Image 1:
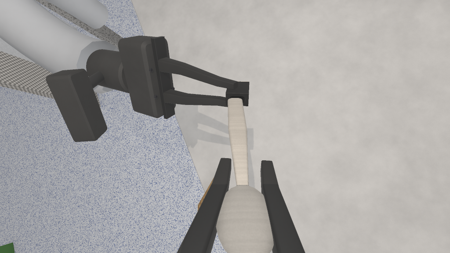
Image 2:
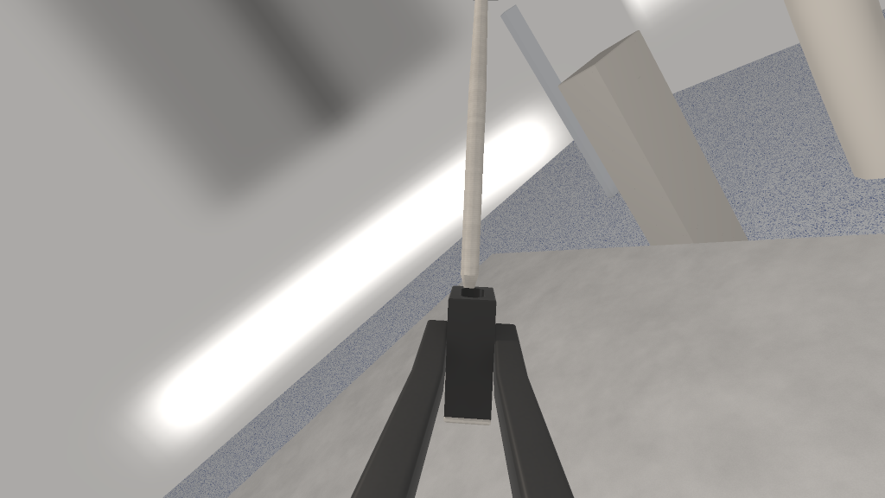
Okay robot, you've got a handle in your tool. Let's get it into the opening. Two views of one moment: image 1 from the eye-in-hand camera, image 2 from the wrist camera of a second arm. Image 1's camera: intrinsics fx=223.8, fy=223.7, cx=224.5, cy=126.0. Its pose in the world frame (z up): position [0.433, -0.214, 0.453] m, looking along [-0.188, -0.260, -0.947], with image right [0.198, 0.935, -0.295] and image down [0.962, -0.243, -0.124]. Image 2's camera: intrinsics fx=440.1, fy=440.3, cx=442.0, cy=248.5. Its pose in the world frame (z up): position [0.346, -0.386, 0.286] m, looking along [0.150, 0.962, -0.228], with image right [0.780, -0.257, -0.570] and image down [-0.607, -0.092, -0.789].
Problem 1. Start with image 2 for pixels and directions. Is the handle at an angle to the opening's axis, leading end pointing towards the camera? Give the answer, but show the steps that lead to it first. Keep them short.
If it were straight, the handle would be seen about 80° from end-on
It's seen about 86° from end-on
Its tail end leans 86 - 80 = 6° away from the camera, so its leading end points towards the camera
Answer: yes
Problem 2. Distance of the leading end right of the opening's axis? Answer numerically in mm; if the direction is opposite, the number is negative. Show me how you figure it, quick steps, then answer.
Leading end at (469,287), opening at (472,292)
Gap along the axis ≈ 2.0 mm
Pushed straight in, it lands at (468,293)
Its miss has a component of 3.6 px left
Scale that way ≈ 3.17 px/mm
Offset = 3.6 / 3.17 = 1.1 mm
Answer: -1.1
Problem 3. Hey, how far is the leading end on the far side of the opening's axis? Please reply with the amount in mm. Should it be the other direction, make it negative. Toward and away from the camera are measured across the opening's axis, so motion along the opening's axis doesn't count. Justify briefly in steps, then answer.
Image 2: leading end at (469,287), opening at (472,292)
Image 1: leading end at (234,99), opening at (237,99)
Let g be the gap along the axis, d the offset away from image 2's camera, and s the offset to the right in image 2
s ≈ -1.1 mm
In image 2 it looks 1.6 mm out along the axis: 0.98 g + 0.18 d = 1.6
In image 1 it looks -2.2 mm across the axis (right is positive): 0.99 d + 0.14 s = -2.2
Solving: g = 2.0 mm, d = -2.1 mm
Answer: -2.1
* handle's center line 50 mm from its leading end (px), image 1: (237,123)
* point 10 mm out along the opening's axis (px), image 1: (236,103)
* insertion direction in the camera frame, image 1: [0.11, -0.50, 0.86]
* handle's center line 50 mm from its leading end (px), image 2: (475,128)
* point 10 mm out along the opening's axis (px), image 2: (473,261)
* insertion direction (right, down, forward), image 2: [-0.03, 1.00, 0.09]
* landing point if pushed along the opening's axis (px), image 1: (235,98)
